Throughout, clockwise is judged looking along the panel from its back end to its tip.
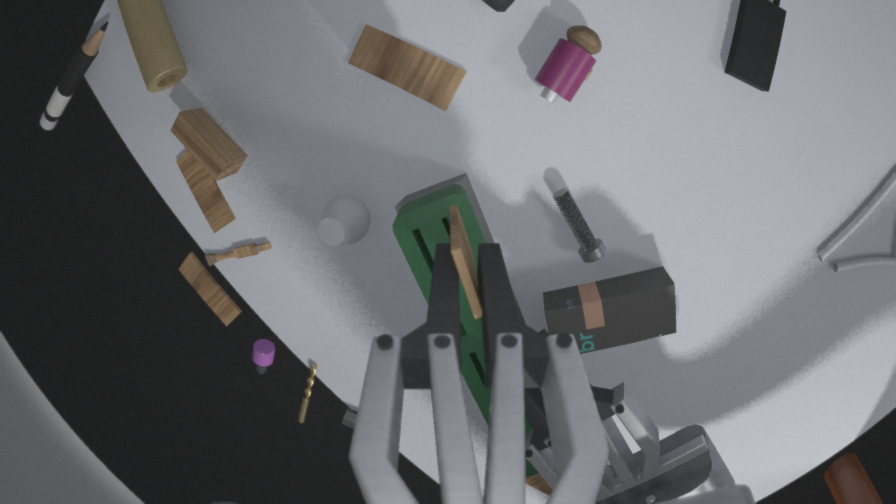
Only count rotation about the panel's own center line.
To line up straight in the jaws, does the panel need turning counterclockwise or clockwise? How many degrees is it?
19 degrees clockwise
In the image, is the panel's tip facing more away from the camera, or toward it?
Away
